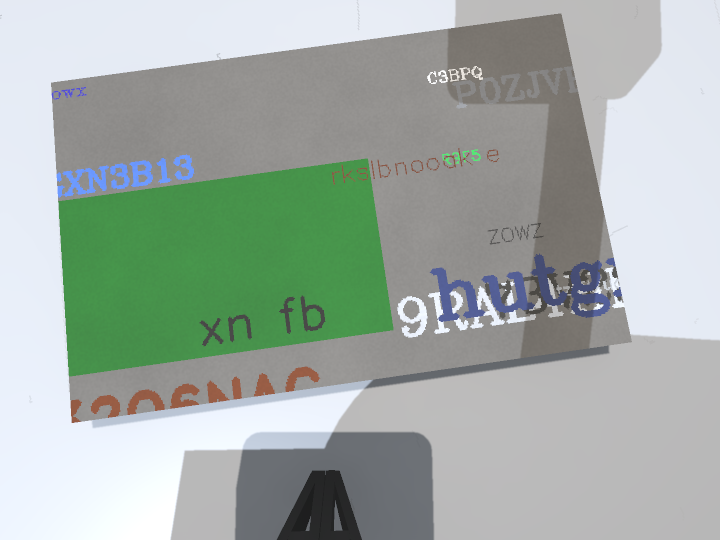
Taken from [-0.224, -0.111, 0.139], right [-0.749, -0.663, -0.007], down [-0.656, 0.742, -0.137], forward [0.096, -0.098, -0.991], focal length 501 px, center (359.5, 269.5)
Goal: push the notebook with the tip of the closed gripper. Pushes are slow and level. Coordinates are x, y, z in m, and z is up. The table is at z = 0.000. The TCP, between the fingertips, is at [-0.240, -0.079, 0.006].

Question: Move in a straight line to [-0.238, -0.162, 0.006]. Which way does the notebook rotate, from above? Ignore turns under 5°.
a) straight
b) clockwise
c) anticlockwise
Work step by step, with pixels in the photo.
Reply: The push goes from [326, 477] to [527, 235].
In the photo, it goes mostly up.
The center of mass is at [331, 212].
The push's line passes right of the center of mass.
Pushing up, right of the center of mass, turns it counterclockwise.
Answer: c

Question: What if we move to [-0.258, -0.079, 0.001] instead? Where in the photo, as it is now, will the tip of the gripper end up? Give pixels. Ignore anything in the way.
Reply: [378, 520]
